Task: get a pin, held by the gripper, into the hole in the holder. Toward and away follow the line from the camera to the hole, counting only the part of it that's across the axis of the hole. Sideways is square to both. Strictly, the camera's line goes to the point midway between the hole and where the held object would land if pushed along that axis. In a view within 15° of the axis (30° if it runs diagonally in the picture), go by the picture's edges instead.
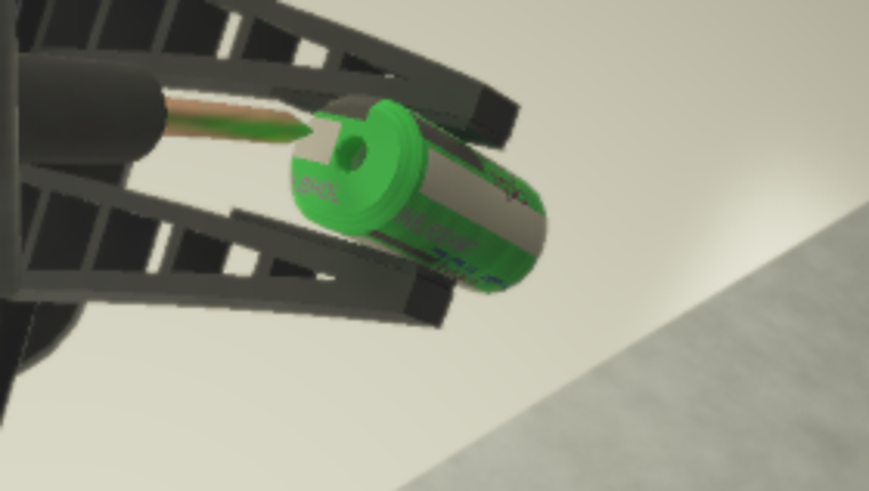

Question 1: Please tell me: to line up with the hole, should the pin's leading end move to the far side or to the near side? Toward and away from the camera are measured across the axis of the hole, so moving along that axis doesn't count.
near side
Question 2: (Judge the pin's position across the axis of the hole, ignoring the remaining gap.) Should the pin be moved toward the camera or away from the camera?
toward the camera
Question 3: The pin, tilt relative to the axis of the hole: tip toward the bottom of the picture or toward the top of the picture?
up
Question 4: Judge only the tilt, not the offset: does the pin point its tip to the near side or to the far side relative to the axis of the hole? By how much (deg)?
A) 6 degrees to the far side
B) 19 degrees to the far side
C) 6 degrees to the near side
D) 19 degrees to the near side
B
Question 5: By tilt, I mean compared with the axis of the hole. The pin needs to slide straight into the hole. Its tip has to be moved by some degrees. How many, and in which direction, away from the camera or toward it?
19 degrees, toward the camera.
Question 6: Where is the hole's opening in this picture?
x=350, y=153
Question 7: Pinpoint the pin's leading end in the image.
x=311, y=131
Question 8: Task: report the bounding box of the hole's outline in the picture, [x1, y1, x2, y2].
[335, 135, 365, 171]
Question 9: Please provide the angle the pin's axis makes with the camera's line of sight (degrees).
30 degrees
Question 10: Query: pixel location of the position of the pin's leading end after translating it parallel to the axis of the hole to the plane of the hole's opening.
x=321, y=136
